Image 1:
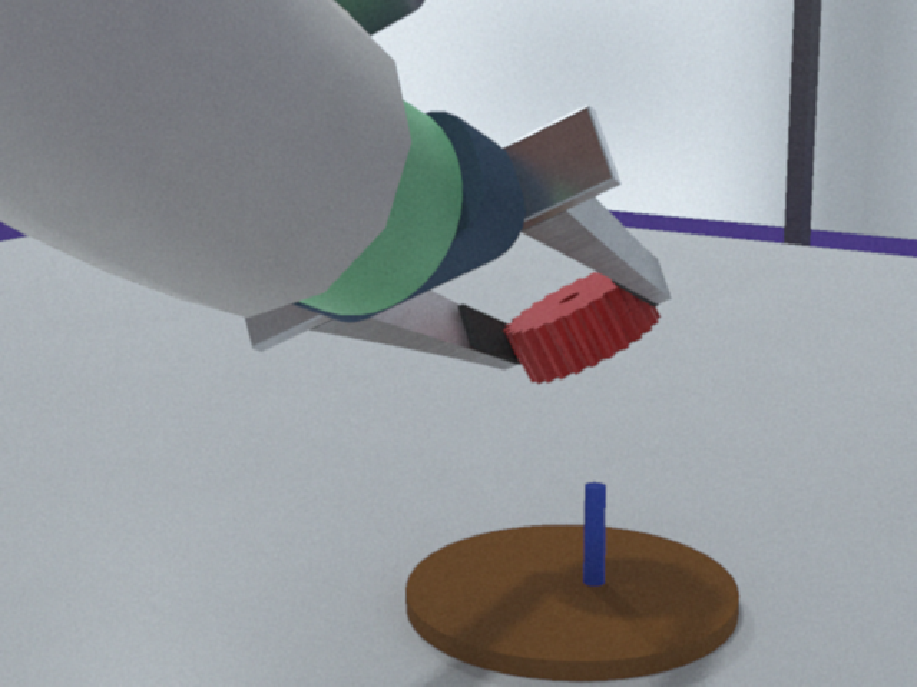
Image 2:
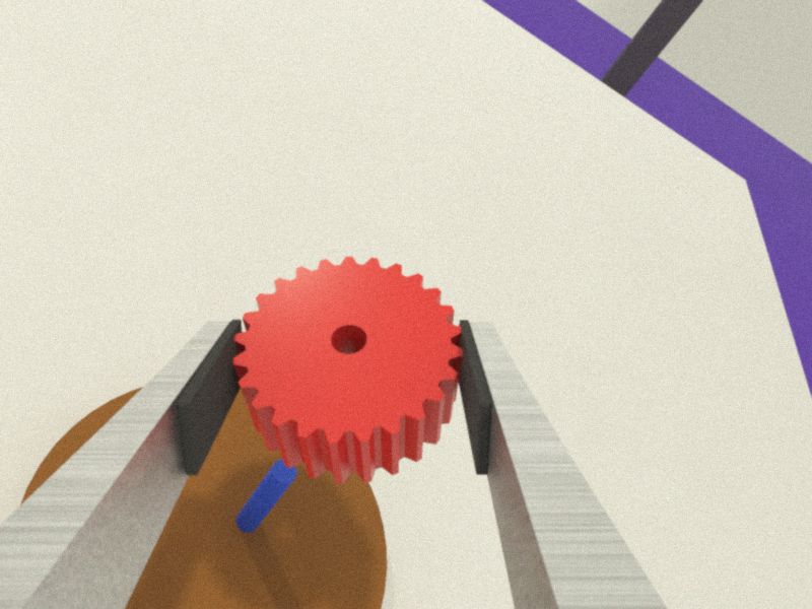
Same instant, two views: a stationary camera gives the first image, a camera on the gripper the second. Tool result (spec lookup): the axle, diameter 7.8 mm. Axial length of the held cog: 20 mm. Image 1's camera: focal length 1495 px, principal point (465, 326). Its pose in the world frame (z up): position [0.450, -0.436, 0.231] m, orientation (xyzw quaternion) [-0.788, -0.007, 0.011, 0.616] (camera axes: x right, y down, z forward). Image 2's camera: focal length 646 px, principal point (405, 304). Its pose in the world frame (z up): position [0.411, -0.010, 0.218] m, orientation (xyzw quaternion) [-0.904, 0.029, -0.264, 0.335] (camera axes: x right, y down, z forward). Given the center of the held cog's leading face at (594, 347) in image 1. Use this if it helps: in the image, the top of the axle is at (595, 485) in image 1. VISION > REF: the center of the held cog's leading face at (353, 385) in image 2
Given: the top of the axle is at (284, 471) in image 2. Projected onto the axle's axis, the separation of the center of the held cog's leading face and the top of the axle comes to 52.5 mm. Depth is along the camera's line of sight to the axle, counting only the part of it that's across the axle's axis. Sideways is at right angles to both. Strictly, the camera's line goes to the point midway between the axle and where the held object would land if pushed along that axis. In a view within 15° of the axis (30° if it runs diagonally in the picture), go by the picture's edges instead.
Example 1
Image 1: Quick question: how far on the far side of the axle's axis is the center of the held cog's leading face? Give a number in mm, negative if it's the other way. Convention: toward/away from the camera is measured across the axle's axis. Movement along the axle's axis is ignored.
-3.0
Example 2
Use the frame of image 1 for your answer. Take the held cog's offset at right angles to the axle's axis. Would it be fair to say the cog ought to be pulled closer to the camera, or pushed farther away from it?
pushed
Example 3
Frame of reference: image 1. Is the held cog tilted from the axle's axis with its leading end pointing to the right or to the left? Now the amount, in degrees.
27 deg right
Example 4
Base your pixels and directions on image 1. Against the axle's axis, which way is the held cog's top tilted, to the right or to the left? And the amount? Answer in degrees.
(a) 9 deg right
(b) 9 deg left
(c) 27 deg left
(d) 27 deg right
c
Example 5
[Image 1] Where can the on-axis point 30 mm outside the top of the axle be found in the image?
(596, 406)
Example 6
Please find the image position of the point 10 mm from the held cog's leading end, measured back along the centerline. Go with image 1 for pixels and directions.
(581, 322)
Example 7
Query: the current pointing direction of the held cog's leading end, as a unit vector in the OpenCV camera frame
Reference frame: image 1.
[0.46, 0.87, 0.18]
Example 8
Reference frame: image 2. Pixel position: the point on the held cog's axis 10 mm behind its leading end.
(351, 363)
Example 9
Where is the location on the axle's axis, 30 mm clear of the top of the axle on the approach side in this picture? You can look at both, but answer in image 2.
(321, 421)
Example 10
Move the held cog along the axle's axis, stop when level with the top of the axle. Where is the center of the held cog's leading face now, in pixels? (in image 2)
(282, 480)
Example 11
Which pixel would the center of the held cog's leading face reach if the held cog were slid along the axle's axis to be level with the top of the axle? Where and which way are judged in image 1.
(592, 488)
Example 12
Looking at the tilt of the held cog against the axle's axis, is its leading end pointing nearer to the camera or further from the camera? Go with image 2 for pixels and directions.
further
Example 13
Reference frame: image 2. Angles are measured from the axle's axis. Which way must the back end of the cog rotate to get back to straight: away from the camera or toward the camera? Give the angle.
Away from the camera, 17°
